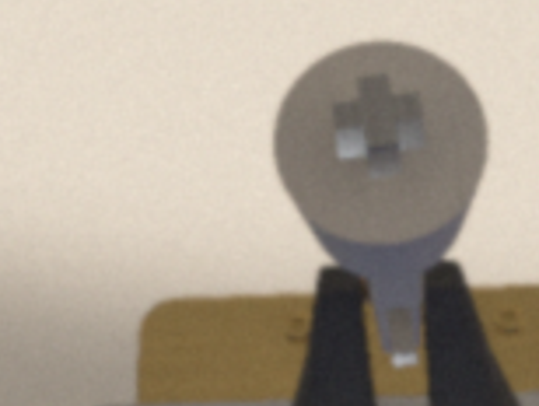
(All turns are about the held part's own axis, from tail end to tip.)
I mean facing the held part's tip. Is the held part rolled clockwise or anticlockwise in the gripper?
Anticlockwise
